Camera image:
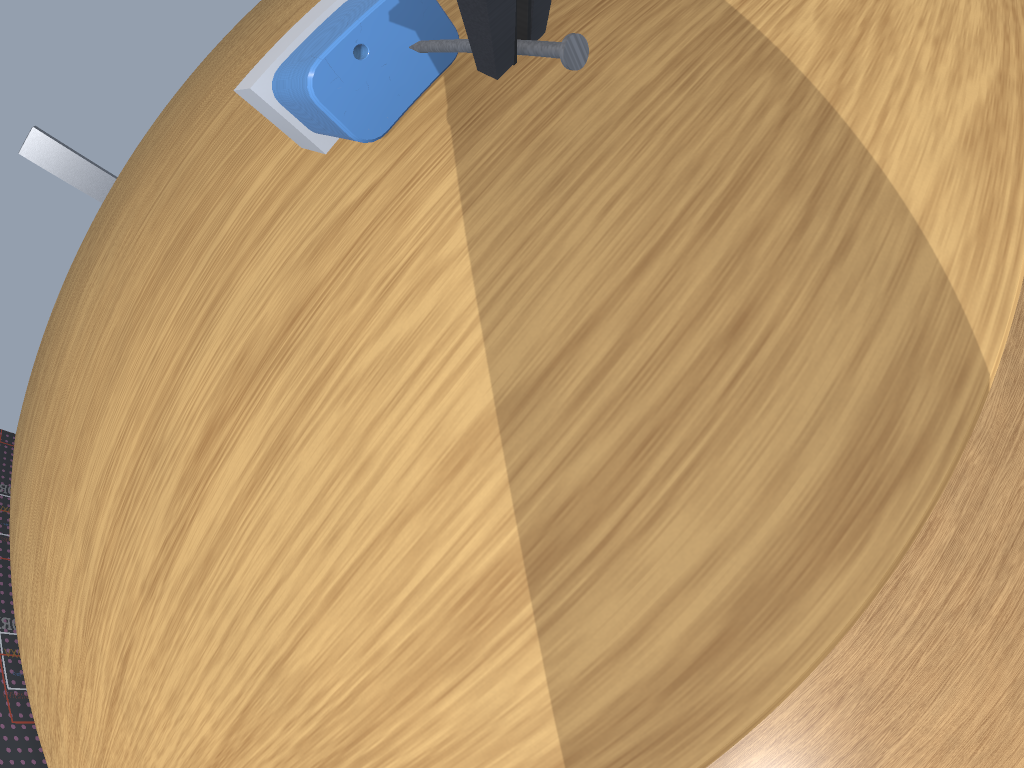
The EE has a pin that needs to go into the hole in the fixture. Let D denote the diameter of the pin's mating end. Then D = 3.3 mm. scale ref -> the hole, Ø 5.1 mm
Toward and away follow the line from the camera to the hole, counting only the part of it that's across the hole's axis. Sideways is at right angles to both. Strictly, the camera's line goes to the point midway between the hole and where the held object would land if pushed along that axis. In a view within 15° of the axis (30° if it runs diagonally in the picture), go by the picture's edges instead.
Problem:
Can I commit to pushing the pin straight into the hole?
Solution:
Yes. It's lined up and straight, so guide it straight in.
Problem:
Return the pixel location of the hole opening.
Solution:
(361, 51)
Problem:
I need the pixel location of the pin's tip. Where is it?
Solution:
(409, 47)
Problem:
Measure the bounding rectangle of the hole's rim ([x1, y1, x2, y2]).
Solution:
[353, 44, 368, 59]
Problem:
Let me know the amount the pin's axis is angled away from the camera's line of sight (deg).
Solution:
33°
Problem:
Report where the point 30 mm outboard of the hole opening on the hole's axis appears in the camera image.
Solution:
(416, 46)
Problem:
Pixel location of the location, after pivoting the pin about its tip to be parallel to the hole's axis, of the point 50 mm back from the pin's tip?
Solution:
(563, 48)
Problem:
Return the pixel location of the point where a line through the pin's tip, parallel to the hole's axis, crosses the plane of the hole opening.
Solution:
(361, 51)
